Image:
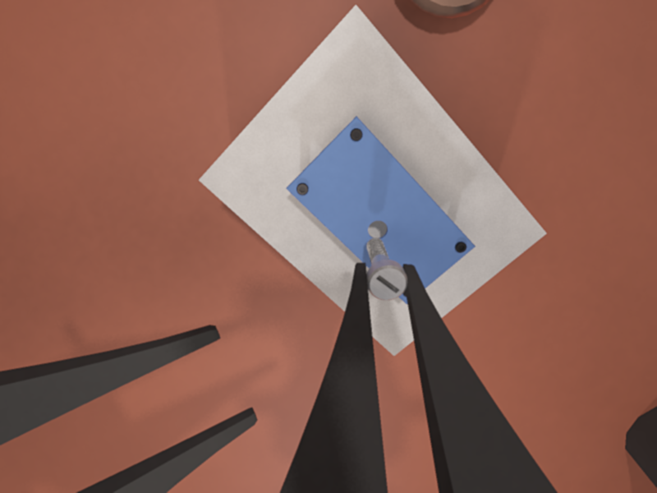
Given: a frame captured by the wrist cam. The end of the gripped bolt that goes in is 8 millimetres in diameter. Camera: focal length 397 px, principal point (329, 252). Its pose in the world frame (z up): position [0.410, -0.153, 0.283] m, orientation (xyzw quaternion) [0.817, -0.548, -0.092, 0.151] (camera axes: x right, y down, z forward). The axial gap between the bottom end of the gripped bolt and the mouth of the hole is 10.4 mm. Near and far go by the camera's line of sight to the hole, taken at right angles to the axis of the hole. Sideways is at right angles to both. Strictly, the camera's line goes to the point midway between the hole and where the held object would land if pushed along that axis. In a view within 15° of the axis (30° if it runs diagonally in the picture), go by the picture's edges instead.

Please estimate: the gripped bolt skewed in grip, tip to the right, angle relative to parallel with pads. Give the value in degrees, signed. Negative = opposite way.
-2

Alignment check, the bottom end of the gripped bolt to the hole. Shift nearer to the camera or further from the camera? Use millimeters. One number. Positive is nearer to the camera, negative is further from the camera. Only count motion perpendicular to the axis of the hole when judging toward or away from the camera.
2.8

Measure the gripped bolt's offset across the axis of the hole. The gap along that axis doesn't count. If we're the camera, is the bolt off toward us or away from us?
away from us

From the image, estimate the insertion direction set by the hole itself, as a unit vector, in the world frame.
[0.00, 0.00, -1.00]

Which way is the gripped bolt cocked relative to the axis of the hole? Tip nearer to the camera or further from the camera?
Nearer

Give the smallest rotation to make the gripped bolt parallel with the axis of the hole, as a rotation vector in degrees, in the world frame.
[-3, 4, 0]

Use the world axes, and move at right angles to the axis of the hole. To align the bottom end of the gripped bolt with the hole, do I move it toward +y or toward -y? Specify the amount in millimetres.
-y, 0.7 mm
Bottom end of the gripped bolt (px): (374, 245)
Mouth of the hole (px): (377, 229)
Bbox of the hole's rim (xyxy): [368, 220, 387, 239]
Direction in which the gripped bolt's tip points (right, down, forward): [-0.03, -0.42, 0.91]
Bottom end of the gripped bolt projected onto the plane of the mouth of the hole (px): (372, 238)
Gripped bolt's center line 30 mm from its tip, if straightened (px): (384, 270)
